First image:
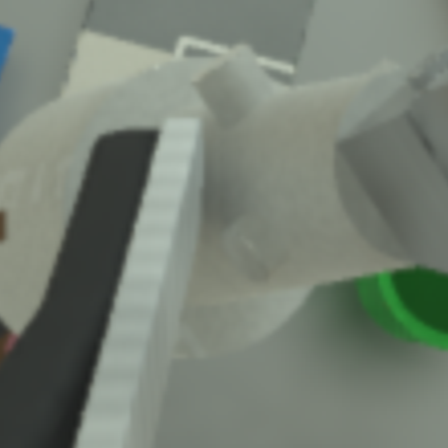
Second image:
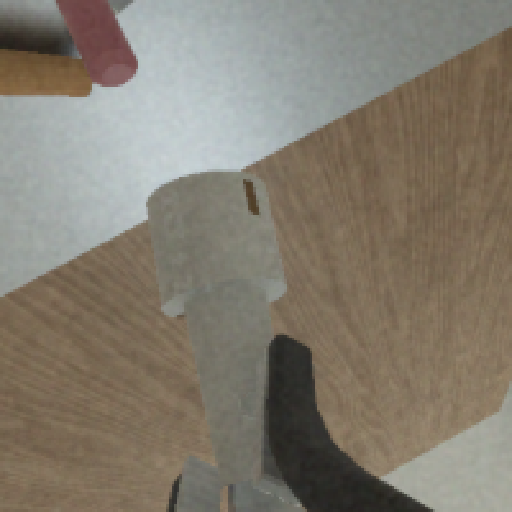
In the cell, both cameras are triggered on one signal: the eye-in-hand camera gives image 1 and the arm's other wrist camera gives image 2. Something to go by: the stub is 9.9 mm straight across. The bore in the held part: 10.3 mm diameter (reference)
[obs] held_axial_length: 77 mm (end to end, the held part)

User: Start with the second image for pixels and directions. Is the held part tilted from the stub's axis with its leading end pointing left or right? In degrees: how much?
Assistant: Right, 14.7°
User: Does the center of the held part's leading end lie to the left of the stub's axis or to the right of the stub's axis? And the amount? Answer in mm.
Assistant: Right, 5.2 mm
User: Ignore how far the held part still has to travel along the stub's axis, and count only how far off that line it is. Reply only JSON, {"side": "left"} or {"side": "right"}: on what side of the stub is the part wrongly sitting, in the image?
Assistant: {"side": "right"}
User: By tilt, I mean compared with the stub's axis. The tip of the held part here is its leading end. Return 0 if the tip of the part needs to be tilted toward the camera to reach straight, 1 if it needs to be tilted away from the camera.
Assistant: 1
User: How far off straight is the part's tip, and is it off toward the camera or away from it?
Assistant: 8.2°, toward the camera
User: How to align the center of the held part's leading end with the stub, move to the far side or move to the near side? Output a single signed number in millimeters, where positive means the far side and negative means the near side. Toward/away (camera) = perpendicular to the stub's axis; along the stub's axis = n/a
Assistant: -2.8
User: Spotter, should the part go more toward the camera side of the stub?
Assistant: Yes
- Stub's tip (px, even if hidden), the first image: (93, 316)
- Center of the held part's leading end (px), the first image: (102, 223)
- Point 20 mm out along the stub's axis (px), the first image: (114, 301)
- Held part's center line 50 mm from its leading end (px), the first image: (417, 163)
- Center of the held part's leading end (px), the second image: (207, 196)
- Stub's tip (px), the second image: (117, 75)
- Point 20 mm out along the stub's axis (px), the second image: (152, 150)
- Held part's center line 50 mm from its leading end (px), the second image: (257, 477)
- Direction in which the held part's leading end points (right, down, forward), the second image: [-0.22, -0.93, 0.30]
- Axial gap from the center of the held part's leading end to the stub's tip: 32.4 mm
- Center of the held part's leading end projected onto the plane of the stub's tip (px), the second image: (146, 74)
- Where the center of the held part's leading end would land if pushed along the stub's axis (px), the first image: (69, 260)
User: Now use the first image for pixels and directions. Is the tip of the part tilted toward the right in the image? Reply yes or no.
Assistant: no
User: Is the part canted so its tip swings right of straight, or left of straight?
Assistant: Left
